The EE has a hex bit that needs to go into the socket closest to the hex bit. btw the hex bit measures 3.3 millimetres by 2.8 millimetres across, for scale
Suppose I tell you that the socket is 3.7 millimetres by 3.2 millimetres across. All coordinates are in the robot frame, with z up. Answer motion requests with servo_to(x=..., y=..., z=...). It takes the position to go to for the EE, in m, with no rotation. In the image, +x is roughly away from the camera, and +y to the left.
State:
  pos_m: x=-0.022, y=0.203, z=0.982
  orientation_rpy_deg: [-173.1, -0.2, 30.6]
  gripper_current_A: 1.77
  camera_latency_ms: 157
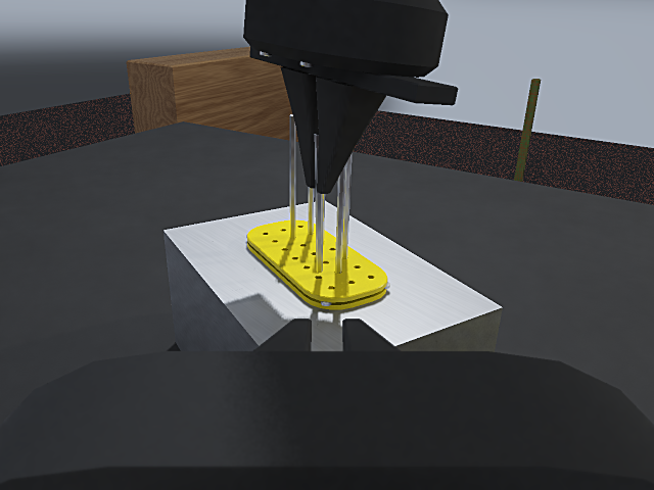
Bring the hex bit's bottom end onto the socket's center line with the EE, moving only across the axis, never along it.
servo_to(x=-0.023, y=0.204, z=0.982)
